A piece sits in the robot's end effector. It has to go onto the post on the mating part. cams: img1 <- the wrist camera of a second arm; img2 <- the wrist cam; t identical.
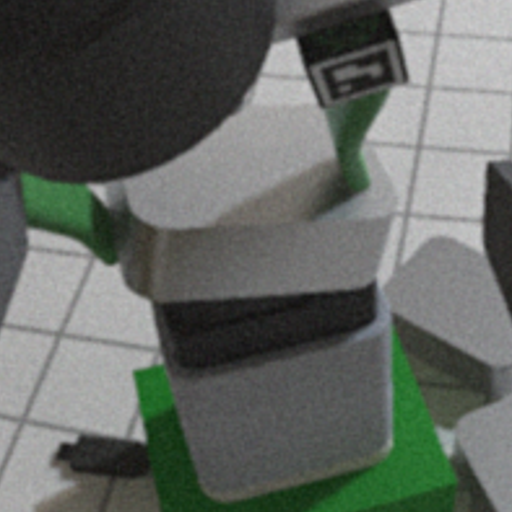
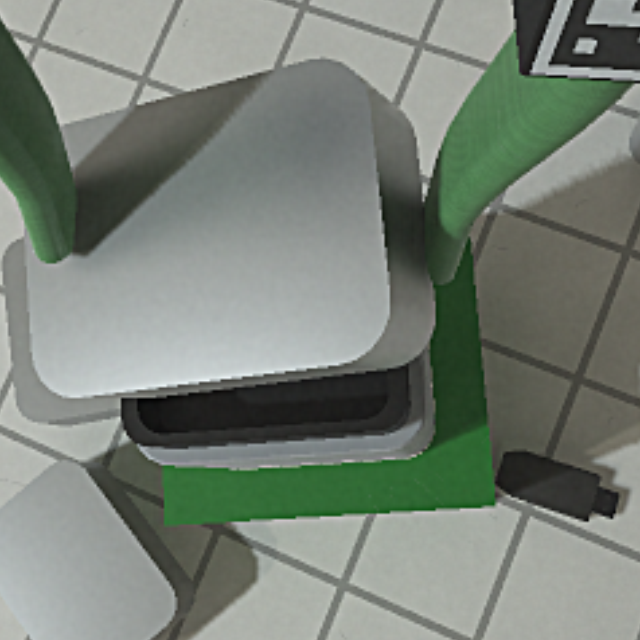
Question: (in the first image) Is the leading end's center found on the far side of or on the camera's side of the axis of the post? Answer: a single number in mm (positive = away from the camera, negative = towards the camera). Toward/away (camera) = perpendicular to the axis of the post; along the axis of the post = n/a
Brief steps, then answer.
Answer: The first image: leading end at x=239, y=232, post at x=259, y=259
The second image: leading end at x=254, y=254, post at x=257, y=339
Let g be the gap along the axis, d the offset away from the first image's camera, and s the offset to the right in the first image
s ≈ -3.8 mm
In the first image it looks 7.3 mm out along the axis: 0.66 g + 0.75 d + 0.01 s = 7.3
In the second image it looks -11.7 mm across the axis (down is positive): 0.84 d + 0.55 s = -11.7
Solving: g = 24.1 mm, d = -11.4 mm
Answer: -11.4

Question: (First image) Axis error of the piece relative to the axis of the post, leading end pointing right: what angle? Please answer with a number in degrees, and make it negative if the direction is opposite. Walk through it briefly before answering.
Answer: Leading end at x=239, y=232
20 mm back along its center line: x=251, y=168
If it were straight, that would be at x=229, y=174
The difference has a component of 22.7 px right
At about 4.32 px/mm, that's 22.7 / 4.32 = 5.3 mm
Its rear end leans asin(5.3 / 20) = 15° that way, so its leading end points left
Answer: -15

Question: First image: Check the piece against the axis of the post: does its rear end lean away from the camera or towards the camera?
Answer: away

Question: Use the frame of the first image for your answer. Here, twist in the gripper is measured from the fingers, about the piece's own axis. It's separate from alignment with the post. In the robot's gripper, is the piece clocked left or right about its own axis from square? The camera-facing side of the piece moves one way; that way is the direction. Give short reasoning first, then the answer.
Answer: Across its leading end, its midline runs from x=113, y=238 to x=358, y=225
Square in the fingers, that would run from x=111, y=224 to x=363, y=238
So it's rolled about 9° right
Answer: right

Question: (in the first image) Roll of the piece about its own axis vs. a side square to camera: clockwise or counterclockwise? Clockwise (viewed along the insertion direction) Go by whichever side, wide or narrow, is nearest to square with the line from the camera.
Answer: counterclockwise

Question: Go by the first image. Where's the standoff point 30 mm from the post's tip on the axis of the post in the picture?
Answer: x=247, y=181

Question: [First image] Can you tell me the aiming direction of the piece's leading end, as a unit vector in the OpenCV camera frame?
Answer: [-0.15, 0.83, 0.54]

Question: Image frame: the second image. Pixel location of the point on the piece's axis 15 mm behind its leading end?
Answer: x=211, y=242

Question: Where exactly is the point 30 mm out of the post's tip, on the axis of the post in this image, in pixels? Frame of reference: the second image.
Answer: x=221, y=313

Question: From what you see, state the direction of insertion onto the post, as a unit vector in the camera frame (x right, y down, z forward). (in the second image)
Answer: [0.15, 0.17, 0.97]

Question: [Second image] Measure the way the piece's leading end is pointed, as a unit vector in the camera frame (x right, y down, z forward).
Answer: [0.41, 0.08, 0.91]

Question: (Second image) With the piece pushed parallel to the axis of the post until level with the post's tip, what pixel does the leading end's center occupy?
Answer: x=279, y=282

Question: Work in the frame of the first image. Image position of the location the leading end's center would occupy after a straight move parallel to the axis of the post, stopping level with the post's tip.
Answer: x=250, y=294

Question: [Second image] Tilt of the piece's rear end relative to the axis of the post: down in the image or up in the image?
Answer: down

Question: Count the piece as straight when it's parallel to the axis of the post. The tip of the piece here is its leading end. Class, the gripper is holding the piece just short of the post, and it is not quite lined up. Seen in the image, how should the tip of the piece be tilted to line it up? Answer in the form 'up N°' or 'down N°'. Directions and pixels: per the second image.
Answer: down 4°

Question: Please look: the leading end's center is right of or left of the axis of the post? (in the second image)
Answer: right

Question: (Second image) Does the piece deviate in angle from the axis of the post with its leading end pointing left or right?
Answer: right
